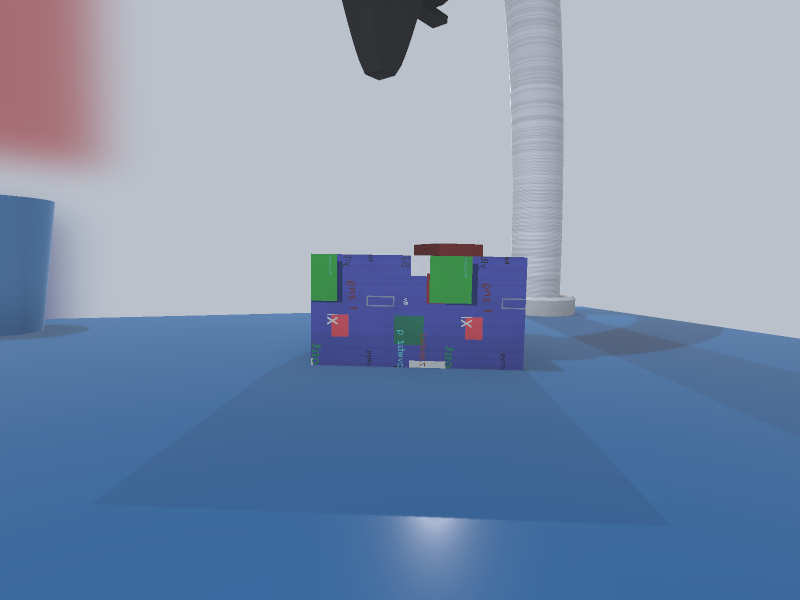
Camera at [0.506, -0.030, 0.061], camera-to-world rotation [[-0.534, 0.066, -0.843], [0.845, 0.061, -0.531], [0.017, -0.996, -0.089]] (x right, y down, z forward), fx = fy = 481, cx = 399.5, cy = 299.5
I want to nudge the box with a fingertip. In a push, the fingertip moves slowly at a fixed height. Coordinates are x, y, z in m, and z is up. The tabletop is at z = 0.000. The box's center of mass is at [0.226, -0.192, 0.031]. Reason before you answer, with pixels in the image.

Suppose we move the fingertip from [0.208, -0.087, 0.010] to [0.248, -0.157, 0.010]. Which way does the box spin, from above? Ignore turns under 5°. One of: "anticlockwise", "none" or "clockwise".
Center of mass: [417, 302]
Path: [584, 346] to [448, 343]
Looking along the push, its line passes 0.036 m left of the center of mass.
Pushing on the left turns it clockwise.
Answer: clockwise
